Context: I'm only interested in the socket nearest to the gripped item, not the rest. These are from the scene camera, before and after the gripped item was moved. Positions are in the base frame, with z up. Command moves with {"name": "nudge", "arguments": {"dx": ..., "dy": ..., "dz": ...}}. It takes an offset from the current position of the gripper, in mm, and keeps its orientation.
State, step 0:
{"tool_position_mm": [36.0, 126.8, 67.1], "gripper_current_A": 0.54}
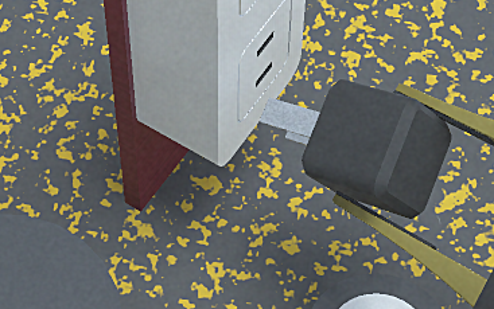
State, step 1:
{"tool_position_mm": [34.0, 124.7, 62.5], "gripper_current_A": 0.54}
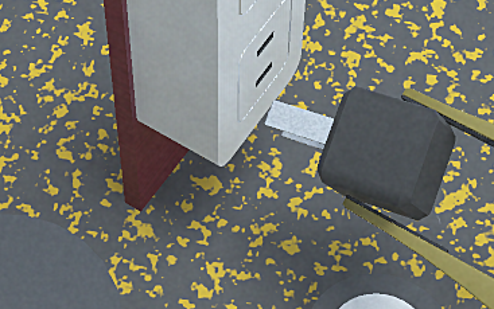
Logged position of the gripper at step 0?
[36.0, 126.8, 67.1]
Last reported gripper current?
0.54 A
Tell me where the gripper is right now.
[34.0, 124.7, 62.5]
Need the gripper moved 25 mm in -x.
{"name": "nudge", "arguments": {"dx": -25.0, "dy": 0.0, "dz": 0.0}}
